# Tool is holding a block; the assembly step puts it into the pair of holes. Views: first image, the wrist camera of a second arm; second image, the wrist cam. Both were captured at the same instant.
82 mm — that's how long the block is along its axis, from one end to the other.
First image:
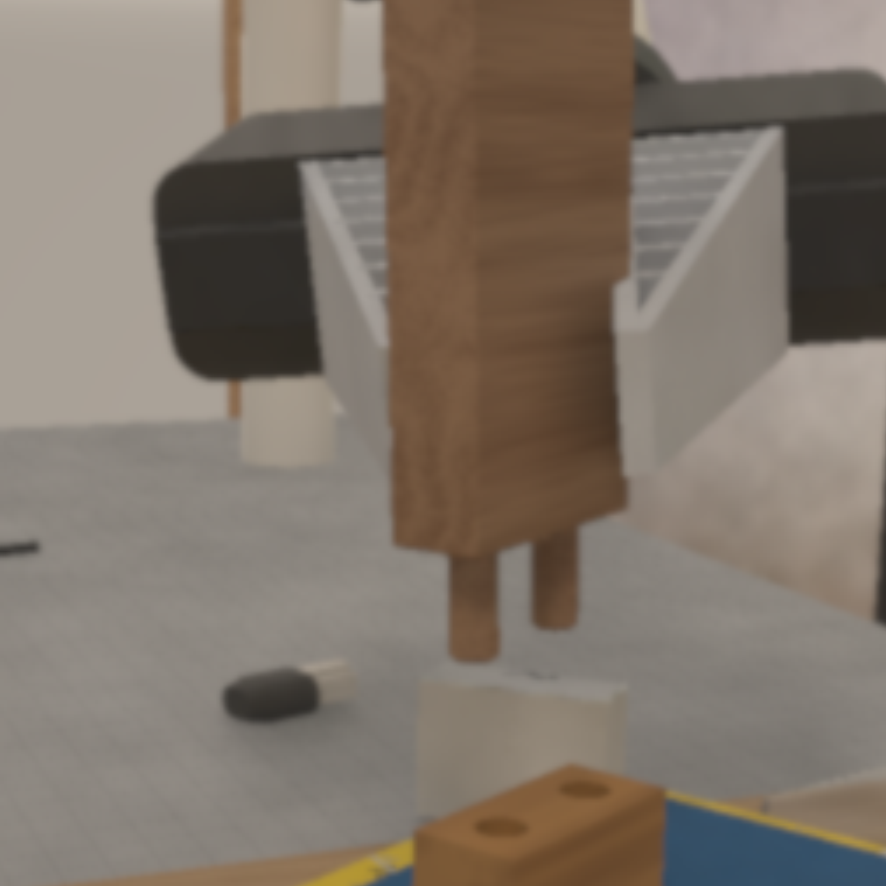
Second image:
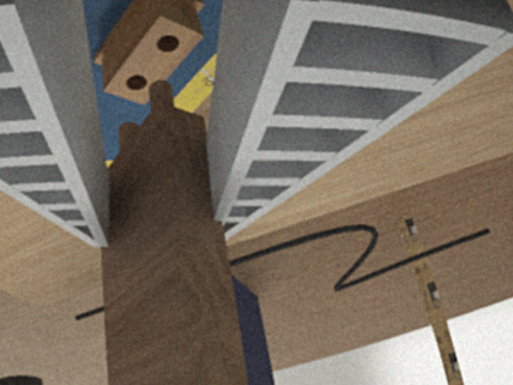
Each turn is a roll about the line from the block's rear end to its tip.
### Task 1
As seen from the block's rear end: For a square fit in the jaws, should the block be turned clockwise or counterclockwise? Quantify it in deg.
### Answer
counterclockwise, 30.1°
